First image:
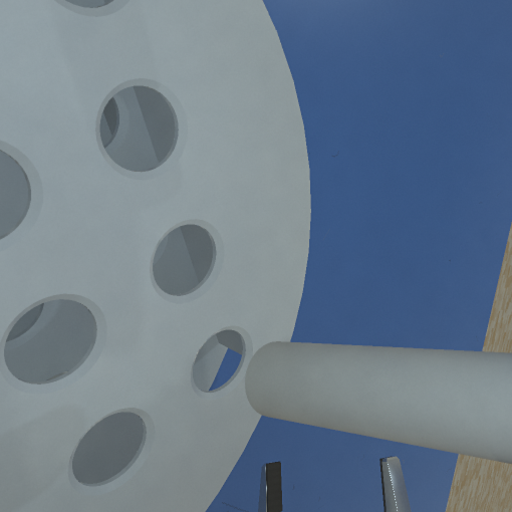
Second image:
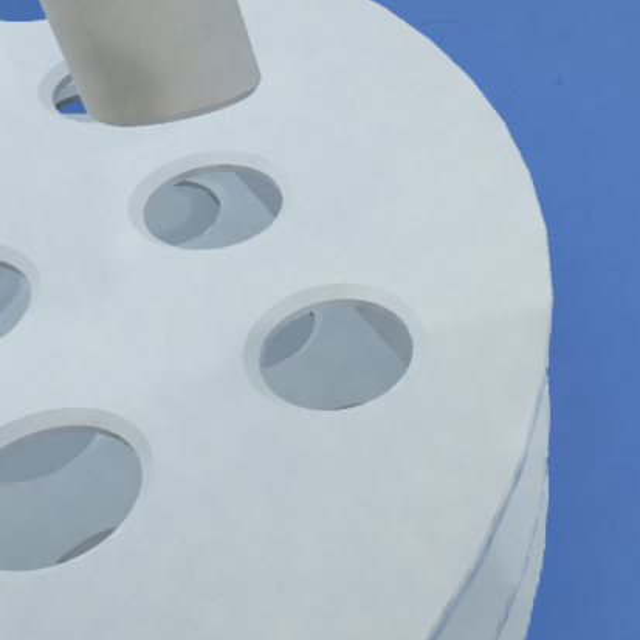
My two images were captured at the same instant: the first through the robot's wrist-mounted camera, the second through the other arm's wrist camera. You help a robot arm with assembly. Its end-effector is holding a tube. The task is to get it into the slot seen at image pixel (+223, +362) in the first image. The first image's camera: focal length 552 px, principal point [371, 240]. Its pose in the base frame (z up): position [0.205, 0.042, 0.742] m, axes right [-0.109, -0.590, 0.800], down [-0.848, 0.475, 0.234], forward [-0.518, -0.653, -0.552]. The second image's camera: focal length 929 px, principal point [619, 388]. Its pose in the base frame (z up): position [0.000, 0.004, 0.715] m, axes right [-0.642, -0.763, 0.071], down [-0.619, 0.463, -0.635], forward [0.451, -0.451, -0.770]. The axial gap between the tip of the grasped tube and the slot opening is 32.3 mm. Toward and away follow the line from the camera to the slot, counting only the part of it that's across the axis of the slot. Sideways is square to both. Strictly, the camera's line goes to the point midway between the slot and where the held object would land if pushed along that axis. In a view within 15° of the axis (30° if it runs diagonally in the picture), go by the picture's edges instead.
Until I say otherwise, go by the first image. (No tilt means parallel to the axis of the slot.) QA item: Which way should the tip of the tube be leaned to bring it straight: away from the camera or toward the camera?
The tip should be leaned 15° toward the camera.

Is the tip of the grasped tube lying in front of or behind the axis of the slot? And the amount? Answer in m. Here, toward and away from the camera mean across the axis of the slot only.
in front, 0.016 m

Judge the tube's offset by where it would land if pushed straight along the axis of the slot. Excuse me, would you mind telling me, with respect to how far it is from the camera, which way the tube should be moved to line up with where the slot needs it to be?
Farther from the camera
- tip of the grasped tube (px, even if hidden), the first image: [272, 378]
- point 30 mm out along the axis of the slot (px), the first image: [291, 400]
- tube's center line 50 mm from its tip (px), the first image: [428, 397]
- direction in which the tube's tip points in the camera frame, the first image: [-0.75, 0.09, 0.66]
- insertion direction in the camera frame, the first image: [-0.80, -0.23, 0.55]
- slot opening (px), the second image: [335, 344]
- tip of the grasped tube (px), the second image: [179, 102]
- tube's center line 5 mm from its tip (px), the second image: [163, 57]
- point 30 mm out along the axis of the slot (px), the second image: [291, 166]
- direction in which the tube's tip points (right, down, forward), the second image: [0.11, 0.83, 0.55]
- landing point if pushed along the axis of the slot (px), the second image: [246, 299]
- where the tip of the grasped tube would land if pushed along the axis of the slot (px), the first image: [196, 337]

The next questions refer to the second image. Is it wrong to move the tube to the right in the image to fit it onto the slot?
No
